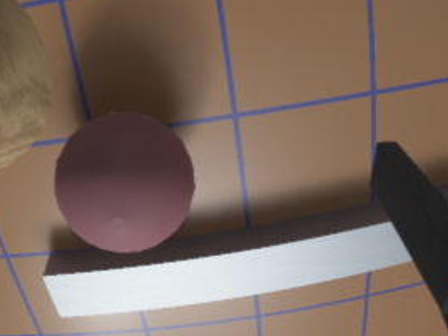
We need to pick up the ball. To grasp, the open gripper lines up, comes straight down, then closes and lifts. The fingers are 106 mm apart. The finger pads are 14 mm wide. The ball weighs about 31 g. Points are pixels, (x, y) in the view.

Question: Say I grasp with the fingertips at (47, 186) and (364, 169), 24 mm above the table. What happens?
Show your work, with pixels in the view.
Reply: Way in: clear.
The fingers overlap it by 22 mm from their tips.
Width at the pads: 45 mm
Once gripped, the pads press on it head-on.
Weight: about 31 g
Center of mass: (124, 182), 1 mm horizontally from the middle of where it's gripped
The pads can hold that.
Answer: It's held firmly, and lifts cleanly.
